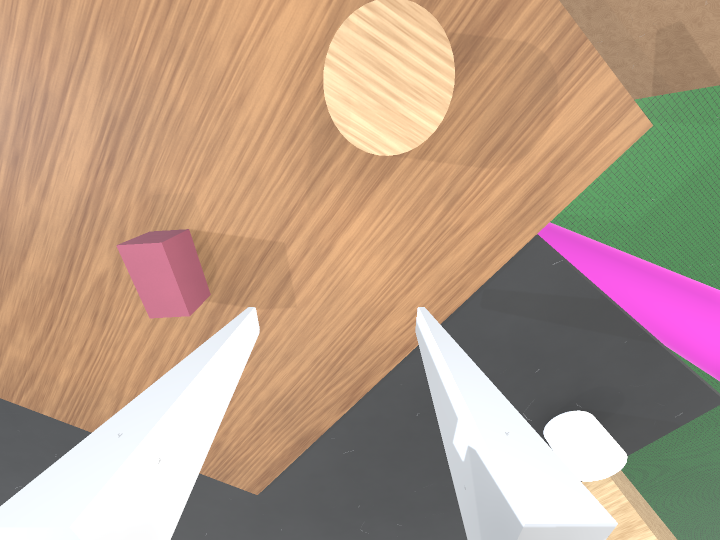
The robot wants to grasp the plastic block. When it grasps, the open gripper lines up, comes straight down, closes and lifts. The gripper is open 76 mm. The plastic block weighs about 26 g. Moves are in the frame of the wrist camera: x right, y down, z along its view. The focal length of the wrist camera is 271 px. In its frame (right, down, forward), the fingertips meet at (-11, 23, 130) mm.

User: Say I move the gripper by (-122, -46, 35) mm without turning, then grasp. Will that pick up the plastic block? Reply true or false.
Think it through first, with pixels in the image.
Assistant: Open fingertips: (79, 232) and (204, 232)
Their height above the table: 2 mm
Way in: clear.
The fingers overlap it by 23 mm from their tips.
Width at the pads: 27 mm
Once gripped, the pads press on it about 10° from head-on.
Weight: about 26 g
Center of mass: (169, 273), 21 mm horizontally from the middle of where it's gripped
The pads can hold that.
Answer: true

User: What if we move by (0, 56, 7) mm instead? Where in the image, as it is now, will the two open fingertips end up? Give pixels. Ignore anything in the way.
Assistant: (262, 427) and (413, 426)

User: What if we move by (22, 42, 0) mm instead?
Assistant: (303, 407) and (462, 407)

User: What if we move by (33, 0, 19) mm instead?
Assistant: (331, 312) and (469, 312)

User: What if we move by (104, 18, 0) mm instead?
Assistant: (475, 355) and (633, 355)

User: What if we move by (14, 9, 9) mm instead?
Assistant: (291, 333) and (439, 333)

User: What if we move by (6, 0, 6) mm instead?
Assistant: (275, 316) and (426, 316)

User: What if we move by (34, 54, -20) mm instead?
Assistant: (322, 460) and (509, 459)

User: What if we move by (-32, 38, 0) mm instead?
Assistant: (190, 397) and (349, 396)
